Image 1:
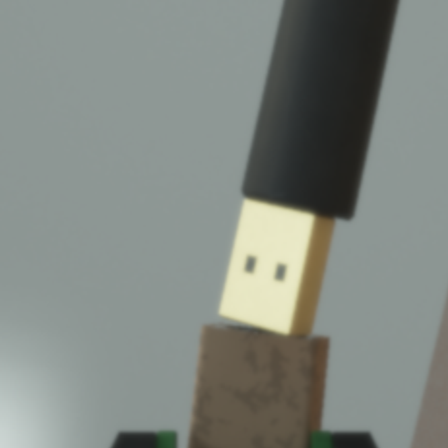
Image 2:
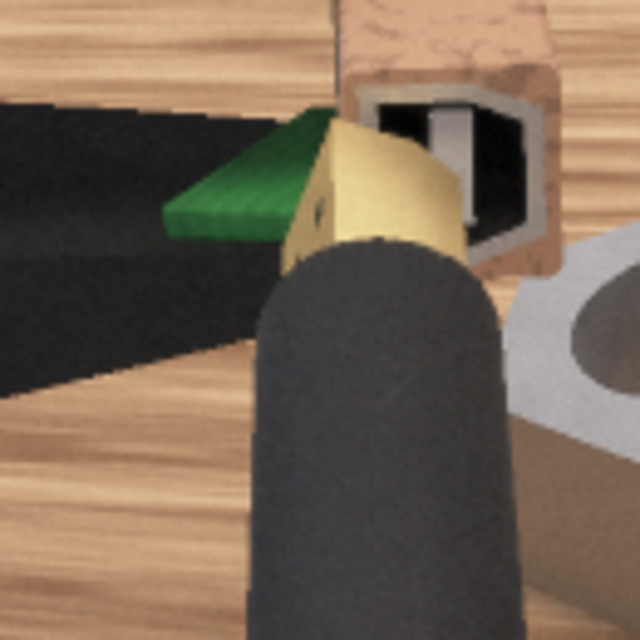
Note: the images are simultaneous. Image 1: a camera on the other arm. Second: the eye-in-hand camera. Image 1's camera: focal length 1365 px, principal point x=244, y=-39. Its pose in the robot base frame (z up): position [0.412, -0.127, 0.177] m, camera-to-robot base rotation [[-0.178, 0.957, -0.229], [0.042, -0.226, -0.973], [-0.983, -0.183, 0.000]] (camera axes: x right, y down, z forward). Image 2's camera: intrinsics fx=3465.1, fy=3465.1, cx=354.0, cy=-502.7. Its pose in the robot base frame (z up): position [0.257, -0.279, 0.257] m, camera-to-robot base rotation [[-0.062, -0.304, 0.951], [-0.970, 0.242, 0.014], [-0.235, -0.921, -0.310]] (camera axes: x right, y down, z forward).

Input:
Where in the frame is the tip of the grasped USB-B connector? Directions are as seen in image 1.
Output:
x=270, y=327

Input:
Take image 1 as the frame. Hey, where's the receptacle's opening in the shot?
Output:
x=267, y=331

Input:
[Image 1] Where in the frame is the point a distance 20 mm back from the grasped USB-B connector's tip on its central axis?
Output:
x=313, y=131

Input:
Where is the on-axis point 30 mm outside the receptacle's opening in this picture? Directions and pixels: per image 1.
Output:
x=298, y=45

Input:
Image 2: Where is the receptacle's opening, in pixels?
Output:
x=452, y=175

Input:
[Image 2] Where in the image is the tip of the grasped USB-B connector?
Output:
x=375, y=199

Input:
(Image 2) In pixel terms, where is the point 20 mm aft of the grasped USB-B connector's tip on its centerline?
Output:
x=381, y=436

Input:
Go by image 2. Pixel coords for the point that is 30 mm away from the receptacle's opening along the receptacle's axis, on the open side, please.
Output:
x=492, y=477

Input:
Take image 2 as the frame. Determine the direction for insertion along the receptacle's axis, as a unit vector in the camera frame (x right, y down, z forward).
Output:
[-0.03, -0.25, 0.97]

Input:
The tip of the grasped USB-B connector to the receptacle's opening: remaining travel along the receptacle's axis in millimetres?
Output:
1 mm

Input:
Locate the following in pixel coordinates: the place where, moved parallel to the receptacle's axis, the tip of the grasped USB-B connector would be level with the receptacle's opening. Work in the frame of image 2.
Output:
x=374, y=193

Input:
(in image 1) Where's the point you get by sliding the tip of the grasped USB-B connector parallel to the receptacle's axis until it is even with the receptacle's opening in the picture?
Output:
x=270, y=333

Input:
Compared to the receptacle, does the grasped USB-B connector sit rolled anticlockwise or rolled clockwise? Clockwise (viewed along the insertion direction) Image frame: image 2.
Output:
Clockwise

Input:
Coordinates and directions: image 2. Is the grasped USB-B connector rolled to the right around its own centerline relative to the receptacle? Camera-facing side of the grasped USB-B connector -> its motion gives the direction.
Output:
Yes

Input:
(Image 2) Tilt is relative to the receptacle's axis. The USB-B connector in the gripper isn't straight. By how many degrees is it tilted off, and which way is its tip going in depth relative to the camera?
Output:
7°, tip toward the camera

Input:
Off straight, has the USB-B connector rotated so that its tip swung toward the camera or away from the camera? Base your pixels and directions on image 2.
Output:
Toward the camera

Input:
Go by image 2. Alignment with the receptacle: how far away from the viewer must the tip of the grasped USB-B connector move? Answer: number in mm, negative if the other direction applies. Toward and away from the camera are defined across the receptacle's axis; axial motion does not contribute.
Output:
-1

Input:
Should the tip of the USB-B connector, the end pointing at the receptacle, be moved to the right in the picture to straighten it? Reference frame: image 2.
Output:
No

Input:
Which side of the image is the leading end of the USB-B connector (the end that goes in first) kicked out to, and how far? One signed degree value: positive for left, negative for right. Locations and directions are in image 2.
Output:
-2°
